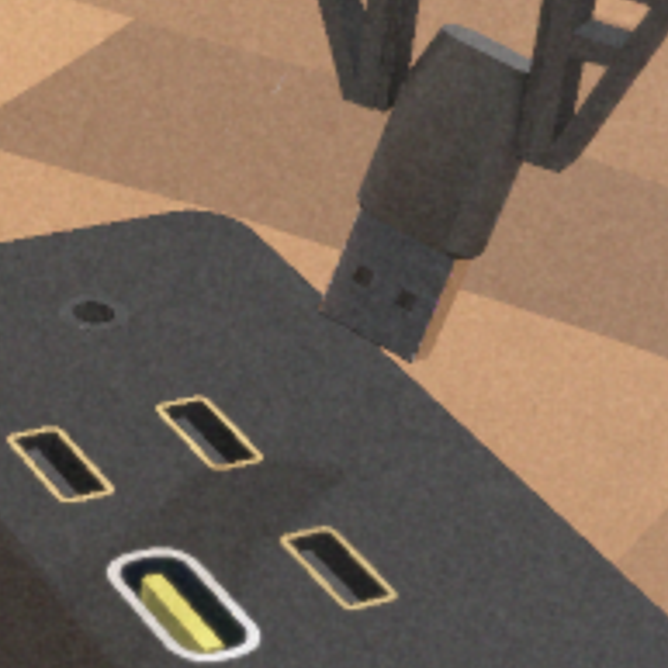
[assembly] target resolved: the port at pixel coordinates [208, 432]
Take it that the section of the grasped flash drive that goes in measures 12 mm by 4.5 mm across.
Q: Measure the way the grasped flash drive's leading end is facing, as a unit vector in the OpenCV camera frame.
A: [-0.32, 0.79, 0.52]

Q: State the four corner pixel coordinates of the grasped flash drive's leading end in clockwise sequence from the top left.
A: [315, 311], [334, 305], [429, 358], [411, 365]

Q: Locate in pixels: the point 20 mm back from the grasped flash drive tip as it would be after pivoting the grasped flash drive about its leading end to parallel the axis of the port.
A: [398, 155]

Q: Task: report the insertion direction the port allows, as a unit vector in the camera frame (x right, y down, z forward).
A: [-0.06, 0.75, 0.66]

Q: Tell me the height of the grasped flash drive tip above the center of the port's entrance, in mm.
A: 8.1

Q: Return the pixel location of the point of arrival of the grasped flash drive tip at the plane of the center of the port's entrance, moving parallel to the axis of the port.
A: [362, 403]

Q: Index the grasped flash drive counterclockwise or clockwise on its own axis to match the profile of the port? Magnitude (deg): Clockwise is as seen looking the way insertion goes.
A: 29.5° clockwise

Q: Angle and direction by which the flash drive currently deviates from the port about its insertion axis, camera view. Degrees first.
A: 29.5° counterclockwise

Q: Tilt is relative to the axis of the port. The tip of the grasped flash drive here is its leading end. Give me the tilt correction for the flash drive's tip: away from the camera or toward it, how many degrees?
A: Away from the camera, 9.5°

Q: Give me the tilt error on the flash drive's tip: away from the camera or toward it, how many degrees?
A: Toward the camera, 9.5°

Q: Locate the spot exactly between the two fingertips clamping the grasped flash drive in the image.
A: [459, 129]

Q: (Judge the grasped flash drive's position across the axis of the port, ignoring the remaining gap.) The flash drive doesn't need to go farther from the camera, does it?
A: No, it doesn't.

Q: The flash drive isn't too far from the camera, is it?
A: Yes, it is.

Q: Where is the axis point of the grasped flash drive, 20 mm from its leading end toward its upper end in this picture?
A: [448, 155]

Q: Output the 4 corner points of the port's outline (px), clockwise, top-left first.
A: [160, 408], [201, 399], [258, 458], [216, 467]

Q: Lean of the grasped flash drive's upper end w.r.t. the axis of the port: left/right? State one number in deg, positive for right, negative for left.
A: 14.6

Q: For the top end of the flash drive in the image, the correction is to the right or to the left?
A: left
